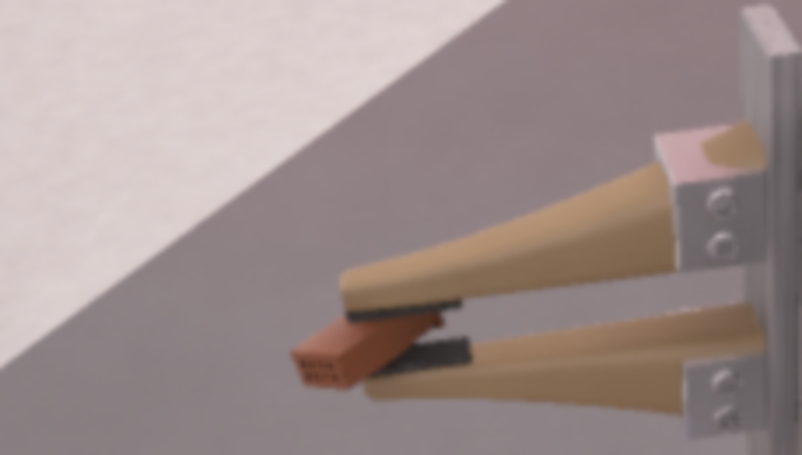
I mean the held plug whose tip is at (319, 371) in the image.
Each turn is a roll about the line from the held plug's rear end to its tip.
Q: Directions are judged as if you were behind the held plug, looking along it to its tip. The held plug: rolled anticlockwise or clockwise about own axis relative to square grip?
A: clockwise
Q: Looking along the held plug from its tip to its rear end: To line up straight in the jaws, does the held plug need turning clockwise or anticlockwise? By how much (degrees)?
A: clockwise, 12 degrees
